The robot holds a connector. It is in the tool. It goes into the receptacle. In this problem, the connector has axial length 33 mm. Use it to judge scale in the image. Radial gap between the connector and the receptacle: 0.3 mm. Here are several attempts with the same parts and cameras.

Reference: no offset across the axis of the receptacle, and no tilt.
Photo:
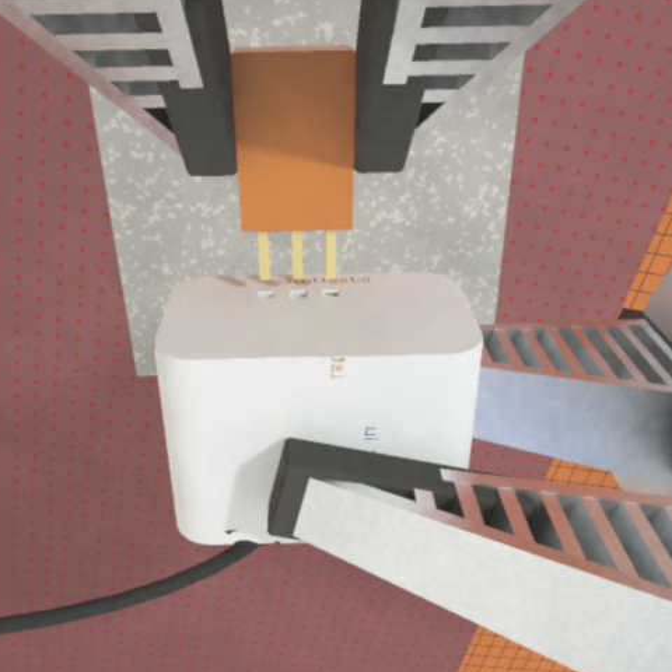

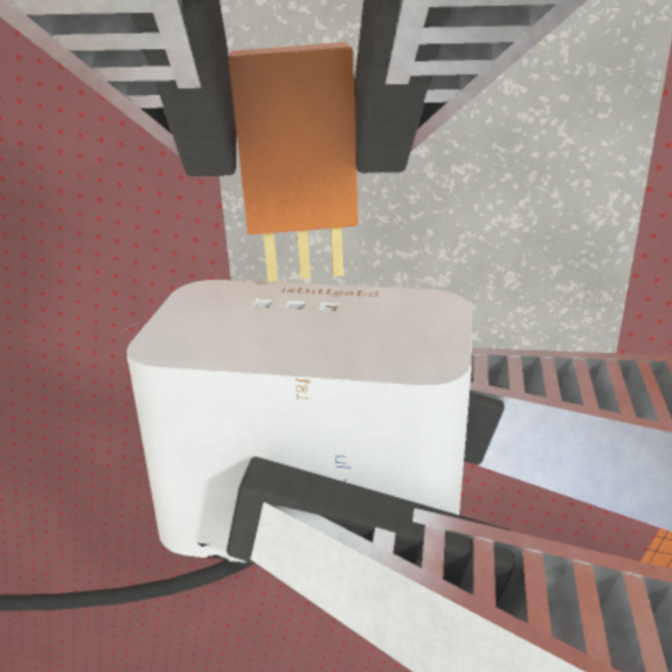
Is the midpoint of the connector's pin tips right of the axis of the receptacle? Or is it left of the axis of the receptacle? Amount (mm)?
right, 2 mm
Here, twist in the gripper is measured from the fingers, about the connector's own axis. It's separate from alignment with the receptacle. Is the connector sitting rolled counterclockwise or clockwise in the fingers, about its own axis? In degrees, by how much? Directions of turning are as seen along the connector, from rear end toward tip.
counterclockwise, 2.7 deg
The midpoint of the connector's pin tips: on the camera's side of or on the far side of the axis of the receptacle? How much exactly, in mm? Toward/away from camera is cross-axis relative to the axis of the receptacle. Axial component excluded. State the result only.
far side, 6 mm
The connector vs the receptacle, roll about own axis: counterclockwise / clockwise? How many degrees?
counterclockwise, 14.7 deg
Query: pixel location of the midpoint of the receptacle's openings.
(295, 305)
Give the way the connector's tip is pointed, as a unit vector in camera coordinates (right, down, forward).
[0.07, 0.87, 0.49]

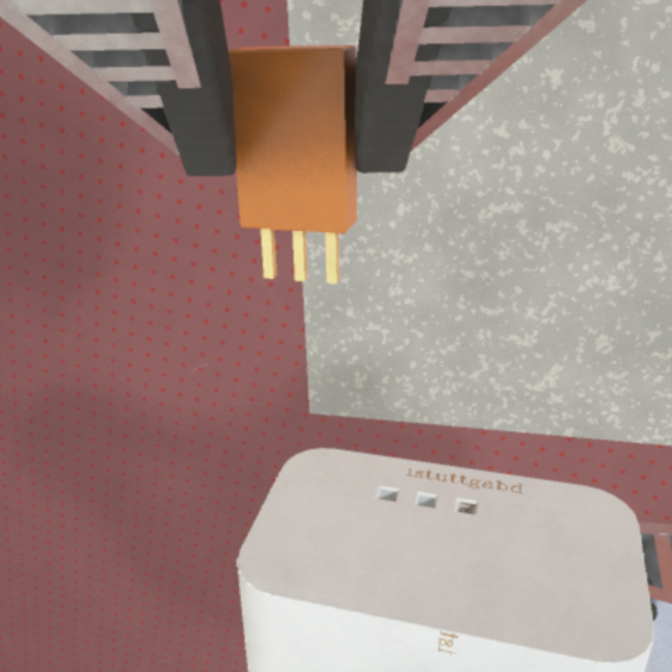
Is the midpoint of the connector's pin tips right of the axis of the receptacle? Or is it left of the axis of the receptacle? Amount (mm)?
left, 18 mm
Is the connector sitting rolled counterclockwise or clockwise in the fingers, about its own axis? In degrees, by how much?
clockwise, 19.2 deg
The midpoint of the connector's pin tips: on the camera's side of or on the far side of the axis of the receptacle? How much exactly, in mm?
far side, 29 mm
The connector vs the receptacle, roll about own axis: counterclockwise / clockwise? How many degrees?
clockwise, 2.1 deg
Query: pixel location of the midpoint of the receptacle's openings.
(426, 499)
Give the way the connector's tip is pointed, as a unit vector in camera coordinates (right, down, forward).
[0.04, 0.90, 0.44]
